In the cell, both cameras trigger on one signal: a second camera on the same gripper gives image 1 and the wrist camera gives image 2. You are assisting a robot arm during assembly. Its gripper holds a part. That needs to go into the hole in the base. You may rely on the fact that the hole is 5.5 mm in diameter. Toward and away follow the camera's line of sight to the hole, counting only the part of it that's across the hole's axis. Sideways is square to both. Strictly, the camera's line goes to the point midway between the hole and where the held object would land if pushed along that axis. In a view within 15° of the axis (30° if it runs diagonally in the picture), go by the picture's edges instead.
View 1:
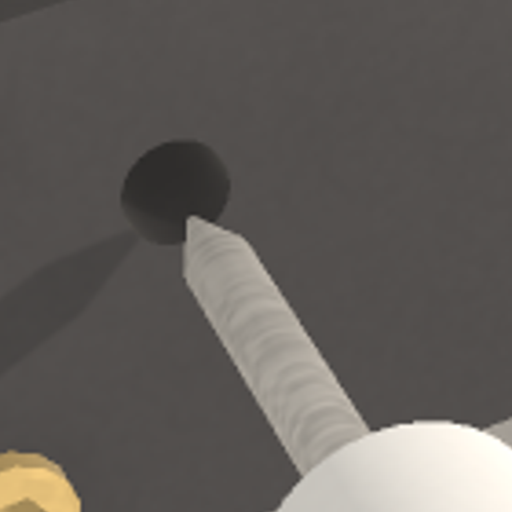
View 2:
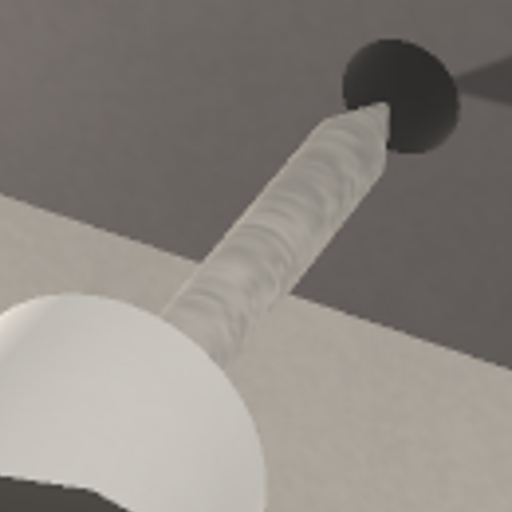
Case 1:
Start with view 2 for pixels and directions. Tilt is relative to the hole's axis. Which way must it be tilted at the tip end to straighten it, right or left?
right
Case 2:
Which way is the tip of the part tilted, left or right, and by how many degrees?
Left, 2 degrees
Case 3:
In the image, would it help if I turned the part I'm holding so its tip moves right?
Yes
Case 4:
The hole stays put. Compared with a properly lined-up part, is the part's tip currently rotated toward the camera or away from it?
The tip is rotated 2° away from the camera.
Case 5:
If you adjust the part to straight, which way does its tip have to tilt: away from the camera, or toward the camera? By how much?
Toward the camera, 2 degrees
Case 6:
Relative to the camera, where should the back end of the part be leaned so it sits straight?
Away from the camera
